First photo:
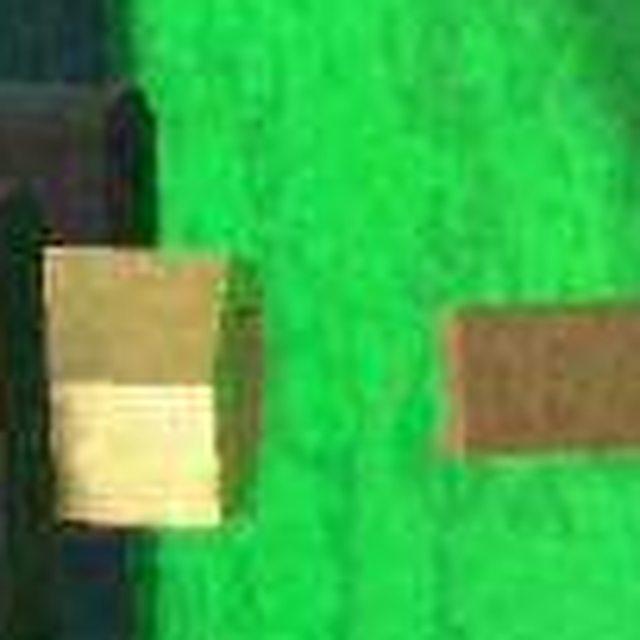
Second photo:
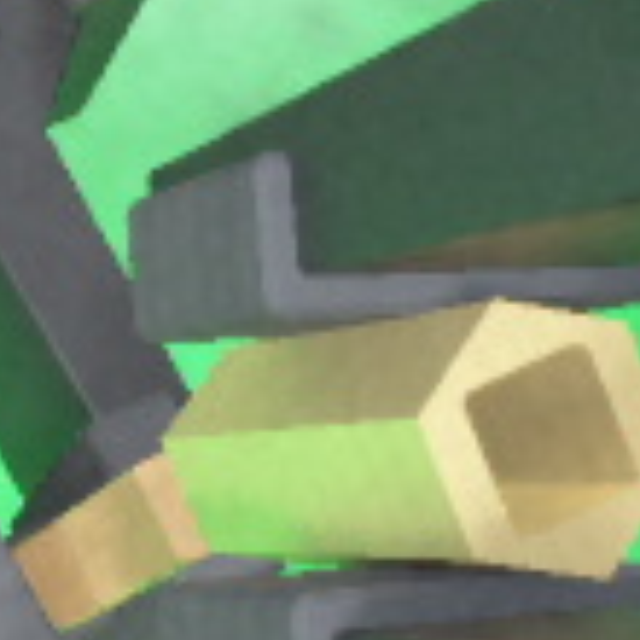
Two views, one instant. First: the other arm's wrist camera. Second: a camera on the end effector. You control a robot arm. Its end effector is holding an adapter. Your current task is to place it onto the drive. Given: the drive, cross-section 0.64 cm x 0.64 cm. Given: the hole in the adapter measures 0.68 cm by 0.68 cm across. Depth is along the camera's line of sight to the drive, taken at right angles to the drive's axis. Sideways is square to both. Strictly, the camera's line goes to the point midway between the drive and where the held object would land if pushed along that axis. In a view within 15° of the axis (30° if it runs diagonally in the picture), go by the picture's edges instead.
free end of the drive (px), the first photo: (450, 382)
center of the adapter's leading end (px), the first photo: (245, 388)
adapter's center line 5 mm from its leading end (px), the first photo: (129, 384)
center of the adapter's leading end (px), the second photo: (266, 456)
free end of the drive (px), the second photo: (200, 495)
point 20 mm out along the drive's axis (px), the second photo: (368, 395)
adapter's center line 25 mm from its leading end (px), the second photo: (547, 439)
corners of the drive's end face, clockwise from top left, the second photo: (131, 467), (218, 427), (269, 524), (182, 565)
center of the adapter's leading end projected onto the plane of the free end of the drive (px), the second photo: (199, 496)
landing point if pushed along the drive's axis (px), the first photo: (450, 379)
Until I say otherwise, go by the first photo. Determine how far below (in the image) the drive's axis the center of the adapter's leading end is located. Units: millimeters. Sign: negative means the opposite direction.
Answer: -0.1
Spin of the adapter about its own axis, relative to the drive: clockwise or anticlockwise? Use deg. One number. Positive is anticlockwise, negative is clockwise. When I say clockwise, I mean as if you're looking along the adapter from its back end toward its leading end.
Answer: 0
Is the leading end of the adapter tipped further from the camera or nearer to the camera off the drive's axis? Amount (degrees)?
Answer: nearer, 13 deg
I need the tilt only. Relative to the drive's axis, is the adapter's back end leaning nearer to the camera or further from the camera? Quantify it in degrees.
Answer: further, 13 deg
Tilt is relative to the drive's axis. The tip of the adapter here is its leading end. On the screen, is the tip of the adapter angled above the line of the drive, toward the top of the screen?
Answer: No
